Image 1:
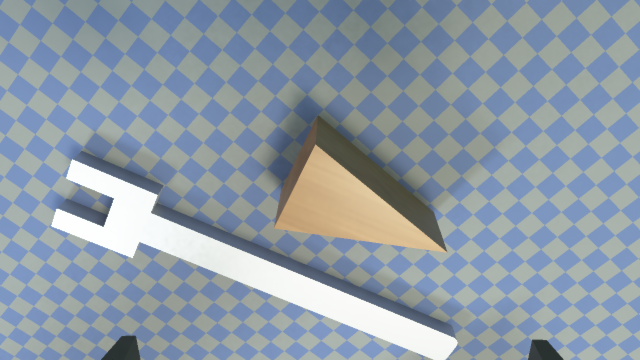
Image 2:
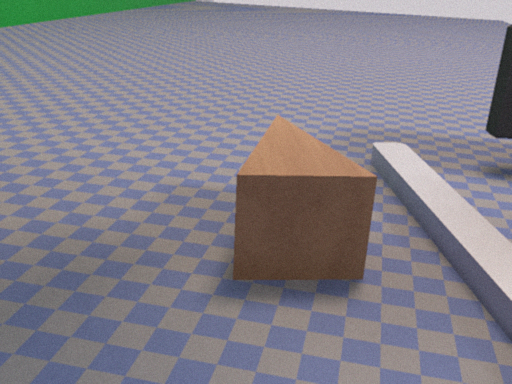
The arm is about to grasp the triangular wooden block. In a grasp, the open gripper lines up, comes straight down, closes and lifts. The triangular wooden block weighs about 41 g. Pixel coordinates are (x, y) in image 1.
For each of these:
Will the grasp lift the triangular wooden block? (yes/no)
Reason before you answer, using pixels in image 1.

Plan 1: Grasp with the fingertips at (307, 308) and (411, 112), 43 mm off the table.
Way in: clear.
Between the pads: nothing. They close 4 mm short of it.
Answer: no
